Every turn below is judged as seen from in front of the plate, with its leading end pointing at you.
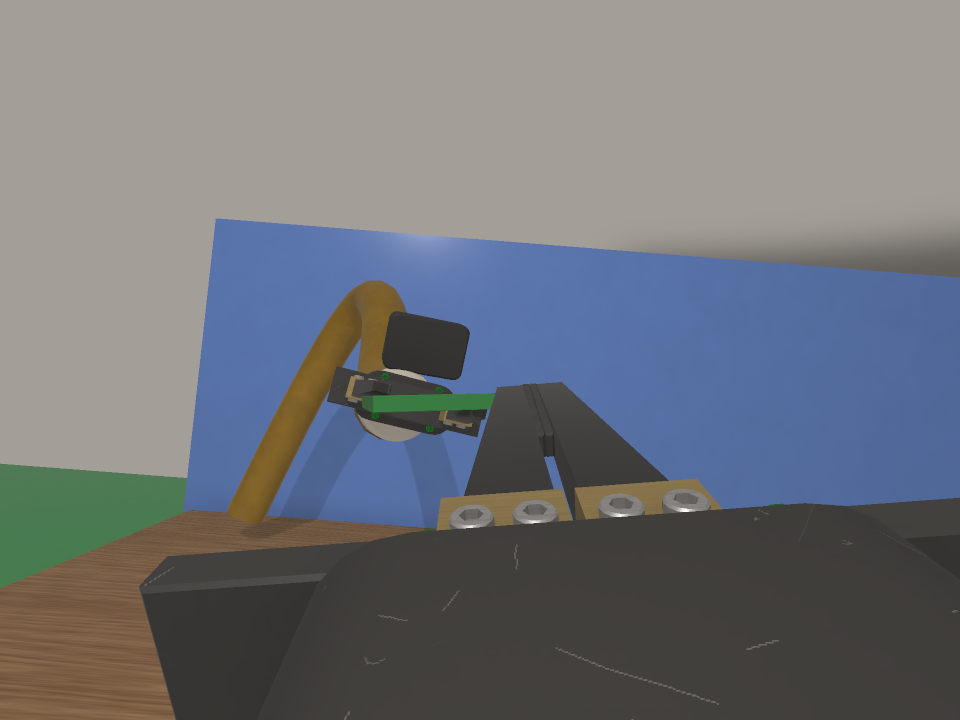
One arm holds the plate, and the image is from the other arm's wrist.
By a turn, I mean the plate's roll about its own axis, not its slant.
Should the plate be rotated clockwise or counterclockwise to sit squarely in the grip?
clockwise
